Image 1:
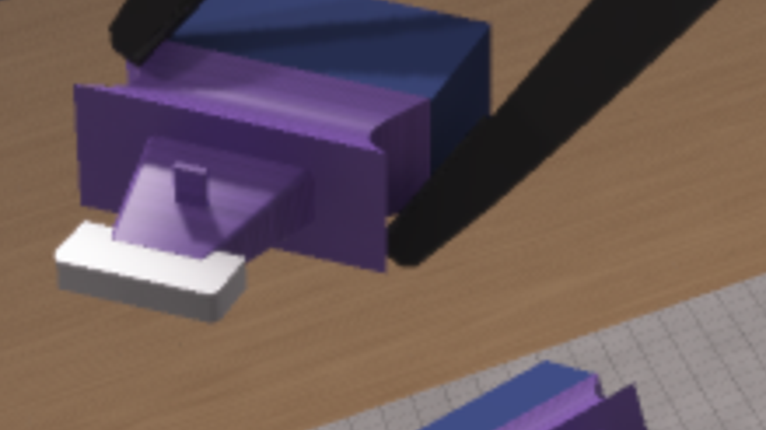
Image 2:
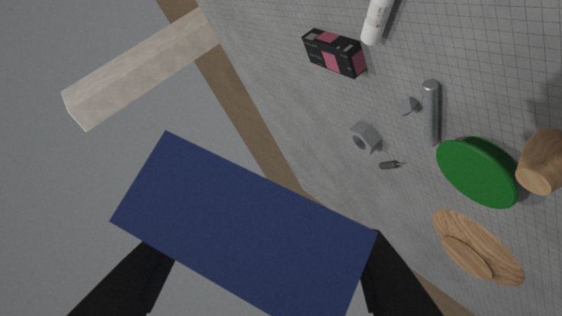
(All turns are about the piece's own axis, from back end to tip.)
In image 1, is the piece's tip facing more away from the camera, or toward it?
Toward
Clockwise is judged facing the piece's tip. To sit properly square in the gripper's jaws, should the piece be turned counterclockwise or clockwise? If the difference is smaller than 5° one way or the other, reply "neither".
Clockwise
